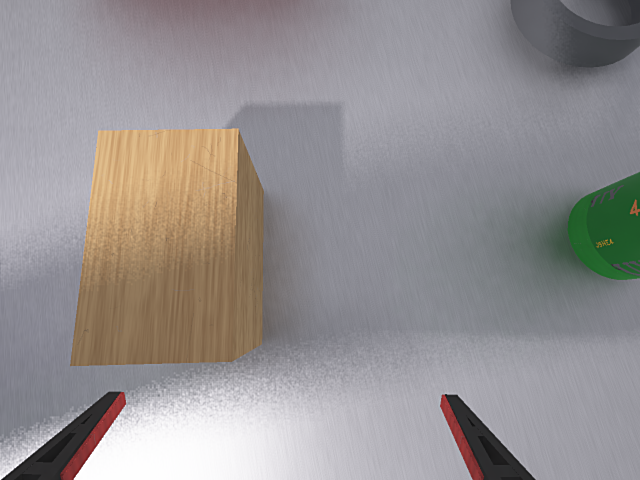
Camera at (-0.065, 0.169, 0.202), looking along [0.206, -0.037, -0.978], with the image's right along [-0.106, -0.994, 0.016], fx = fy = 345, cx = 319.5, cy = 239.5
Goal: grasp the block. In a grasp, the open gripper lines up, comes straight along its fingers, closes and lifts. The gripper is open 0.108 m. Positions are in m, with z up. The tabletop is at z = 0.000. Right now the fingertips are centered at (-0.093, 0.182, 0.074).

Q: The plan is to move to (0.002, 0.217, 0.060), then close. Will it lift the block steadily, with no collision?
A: Yes

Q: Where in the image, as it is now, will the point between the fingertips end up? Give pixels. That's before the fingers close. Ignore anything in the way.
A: (188, 169)

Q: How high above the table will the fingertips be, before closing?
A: 0.060 m

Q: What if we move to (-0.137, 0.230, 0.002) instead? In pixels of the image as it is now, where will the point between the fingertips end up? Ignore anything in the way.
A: (210, 468)

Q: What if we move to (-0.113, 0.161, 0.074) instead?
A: (353, 454)

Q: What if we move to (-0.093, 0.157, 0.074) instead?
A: (357, 390)

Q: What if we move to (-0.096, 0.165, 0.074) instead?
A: (334, 403)

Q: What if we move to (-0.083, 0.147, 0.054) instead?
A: (371, 351)

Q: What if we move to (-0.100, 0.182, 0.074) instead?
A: (285, 421)

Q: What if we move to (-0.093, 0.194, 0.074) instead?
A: (250, 402)

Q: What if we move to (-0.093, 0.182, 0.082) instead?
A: (281, 404)
